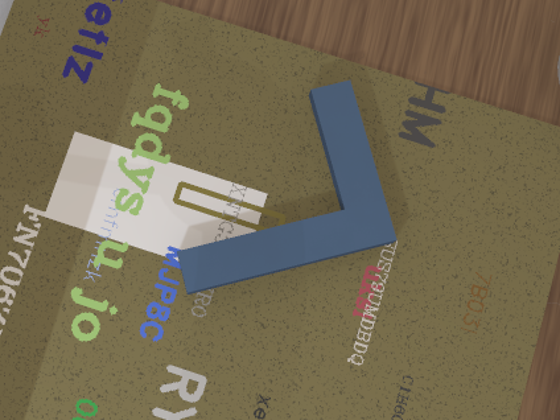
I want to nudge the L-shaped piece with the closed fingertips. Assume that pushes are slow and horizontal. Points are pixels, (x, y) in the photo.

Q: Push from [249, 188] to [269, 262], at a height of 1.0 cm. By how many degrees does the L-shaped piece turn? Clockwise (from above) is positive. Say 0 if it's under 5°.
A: -19
